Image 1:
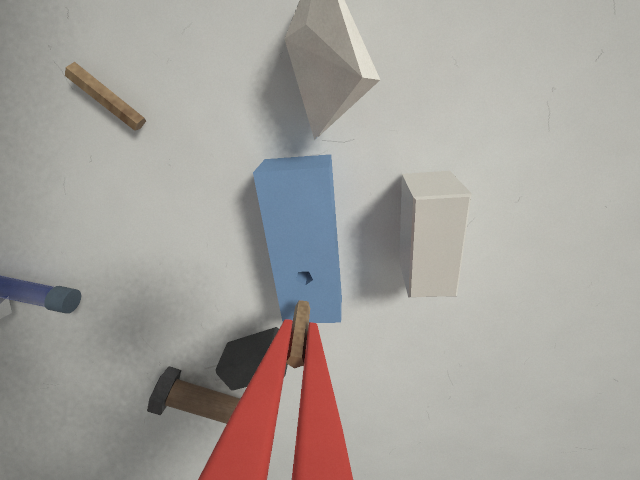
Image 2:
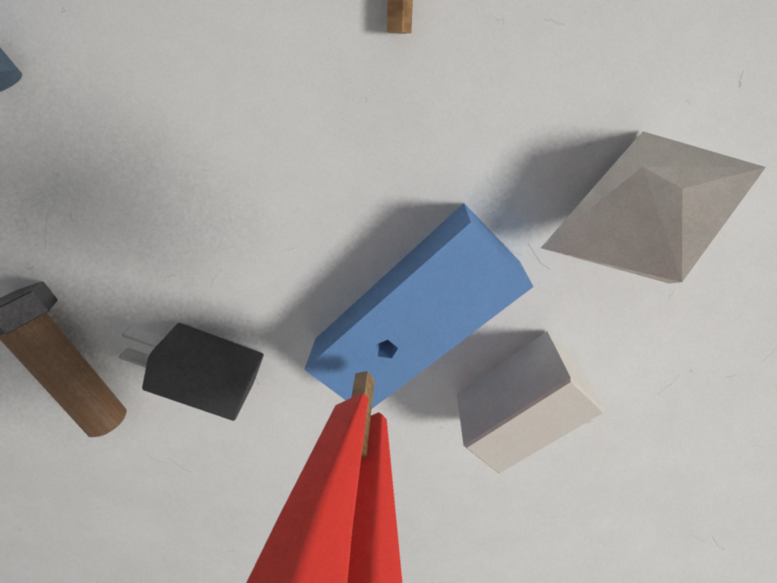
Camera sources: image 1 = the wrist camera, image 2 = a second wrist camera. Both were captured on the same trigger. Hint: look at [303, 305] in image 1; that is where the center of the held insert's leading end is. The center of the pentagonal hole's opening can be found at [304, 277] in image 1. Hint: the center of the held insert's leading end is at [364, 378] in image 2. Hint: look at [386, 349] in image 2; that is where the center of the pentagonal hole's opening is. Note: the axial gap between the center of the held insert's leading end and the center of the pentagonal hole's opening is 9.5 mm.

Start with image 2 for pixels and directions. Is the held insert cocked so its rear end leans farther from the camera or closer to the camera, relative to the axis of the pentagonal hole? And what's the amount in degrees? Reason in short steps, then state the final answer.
If it were straight, the held insert would be seen about 40° from end-on
It's seen about 42° from end-on
Its rear end leans 42 - 40 = 2° farther from the camera, so its tip points closer to the camera
Final answer: 2° farther
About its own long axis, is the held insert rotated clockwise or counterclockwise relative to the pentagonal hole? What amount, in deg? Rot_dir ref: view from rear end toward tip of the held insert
13° clockwise
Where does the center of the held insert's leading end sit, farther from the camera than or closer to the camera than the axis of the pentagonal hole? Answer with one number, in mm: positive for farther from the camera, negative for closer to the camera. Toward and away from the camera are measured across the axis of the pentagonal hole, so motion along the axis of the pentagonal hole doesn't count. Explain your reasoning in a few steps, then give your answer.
Image 2: tip at [364, 378], pentagonal hole at [386, 349]
Image 1: tip at [303, 305], pentagonal hole at [304, 277]
Let g be the gap along the axis, d the offset away from image 2's camera, and s the offset to the right in image 2
s ≈ -7.1 mm
In image 2 it looks 11.9 mm out along the axis: 0.59 g + 0.81 d + 0.03 s = 11.9
In image 1 it looks 2.2 mm across the axis (right is positive): 0.8 d + 0.6 s = 2.2
Solving: g = 9.4 mm, d = 8.1 mm
Final answer: 8.1
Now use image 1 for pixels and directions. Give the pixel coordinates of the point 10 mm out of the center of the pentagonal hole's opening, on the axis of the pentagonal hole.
[301, 289]
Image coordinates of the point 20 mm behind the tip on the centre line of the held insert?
[298, 335]
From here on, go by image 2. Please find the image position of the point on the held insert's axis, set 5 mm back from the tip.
[362, 387]
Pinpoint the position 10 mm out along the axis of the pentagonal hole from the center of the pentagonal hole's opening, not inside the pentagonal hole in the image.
[384, 365]
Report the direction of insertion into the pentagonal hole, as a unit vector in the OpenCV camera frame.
[0.05, -0.47, 0.88]
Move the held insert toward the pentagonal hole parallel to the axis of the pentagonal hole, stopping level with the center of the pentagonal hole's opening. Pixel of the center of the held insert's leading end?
[366, 363]
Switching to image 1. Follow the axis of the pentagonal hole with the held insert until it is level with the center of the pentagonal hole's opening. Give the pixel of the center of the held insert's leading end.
[305, 294]
